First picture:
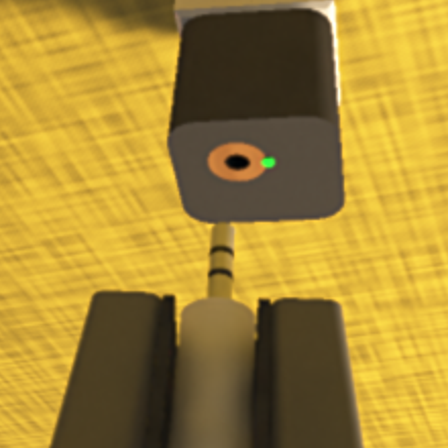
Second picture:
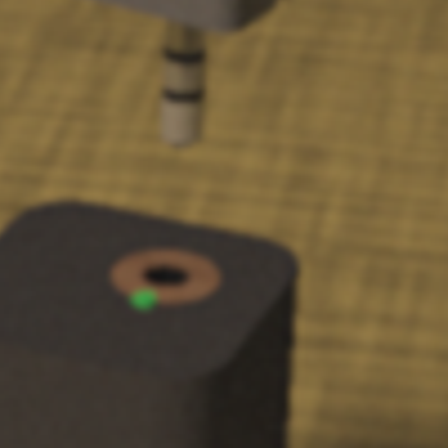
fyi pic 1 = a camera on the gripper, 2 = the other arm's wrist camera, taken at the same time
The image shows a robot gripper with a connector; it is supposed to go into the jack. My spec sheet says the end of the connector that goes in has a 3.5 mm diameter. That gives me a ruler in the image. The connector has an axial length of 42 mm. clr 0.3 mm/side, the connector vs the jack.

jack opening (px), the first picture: x=237, y=162
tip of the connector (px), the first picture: x=223, y=226
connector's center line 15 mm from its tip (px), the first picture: x=217, y=324
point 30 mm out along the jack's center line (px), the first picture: x=229, y=348
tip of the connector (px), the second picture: x=181, y=141
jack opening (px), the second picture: x=166, y=276
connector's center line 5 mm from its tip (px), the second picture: x=183, y=86
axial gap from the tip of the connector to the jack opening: 11.9 mm
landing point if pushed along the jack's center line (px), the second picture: x=176, y=269
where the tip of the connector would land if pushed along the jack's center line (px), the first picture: x=226, y=161

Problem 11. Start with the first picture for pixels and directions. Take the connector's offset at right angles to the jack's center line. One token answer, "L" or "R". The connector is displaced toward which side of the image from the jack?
L

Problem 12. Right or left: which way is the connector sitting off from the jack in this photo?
left
